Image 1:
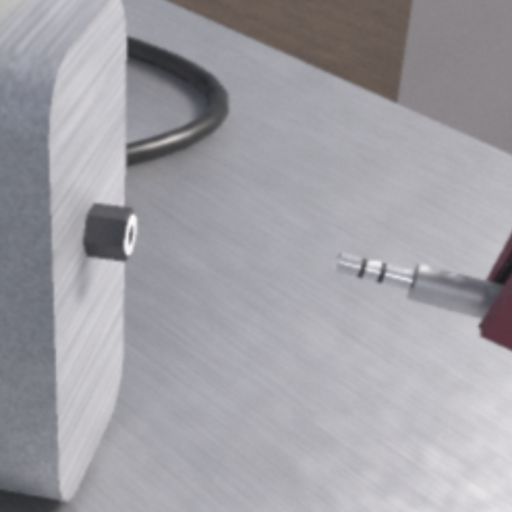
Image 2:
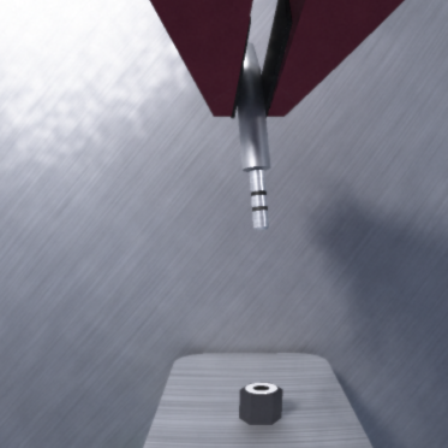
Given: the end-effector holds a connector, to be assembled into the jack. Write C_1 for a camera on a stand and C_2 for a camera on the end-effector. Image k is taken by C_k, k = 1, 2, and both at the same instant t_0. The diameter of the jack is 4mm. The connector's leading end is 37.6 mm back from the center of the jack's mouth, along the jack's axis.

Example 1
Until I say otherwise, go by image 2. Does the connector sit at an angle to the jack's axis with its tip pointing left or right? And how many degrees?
Right, 4°
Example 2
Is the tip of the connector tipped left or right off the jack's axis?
Right
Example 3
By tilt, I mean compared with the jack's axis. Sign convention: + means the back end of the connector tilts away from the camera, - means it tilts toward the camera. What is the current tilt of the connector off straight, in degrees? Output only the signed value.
+10
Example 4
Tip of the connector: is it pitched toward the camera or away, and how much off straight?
Toward, 10°
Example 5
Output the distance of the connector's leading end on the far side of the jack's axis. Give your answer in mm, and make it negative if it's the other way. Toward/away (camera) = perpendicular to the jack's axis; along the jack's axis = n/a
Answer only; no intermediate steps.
0
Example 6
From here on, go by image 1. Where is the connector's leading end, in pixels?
(336, 261)
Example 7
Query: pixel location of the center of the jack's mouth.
(130, 235)
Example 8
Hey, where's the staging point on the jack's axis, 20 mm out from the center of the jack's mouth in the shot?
(237, 249)
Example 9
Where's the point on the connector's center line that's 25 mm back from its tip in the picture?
(474, 297)
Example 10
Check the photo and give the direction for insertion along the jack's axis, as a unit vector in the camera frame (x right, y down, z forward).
[-0.96, -0.17, 0.23]
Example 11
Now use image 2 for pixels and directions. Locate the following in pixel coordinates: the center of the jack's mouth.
(261, 388)
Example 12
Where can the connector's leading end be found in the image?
(261, 229)
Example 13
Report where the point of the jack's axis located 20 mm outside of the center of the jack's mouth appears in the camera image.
(263, 306)
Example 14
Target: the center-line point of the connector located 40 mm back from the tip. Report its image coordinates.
(246, 63)
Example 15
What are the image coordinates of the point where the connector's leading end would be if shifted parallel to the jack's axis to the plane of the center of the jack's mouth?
(259, 388)
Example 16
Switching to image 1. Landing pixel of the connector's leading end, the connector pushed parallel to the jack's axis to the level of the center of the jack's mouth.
(131, 234)
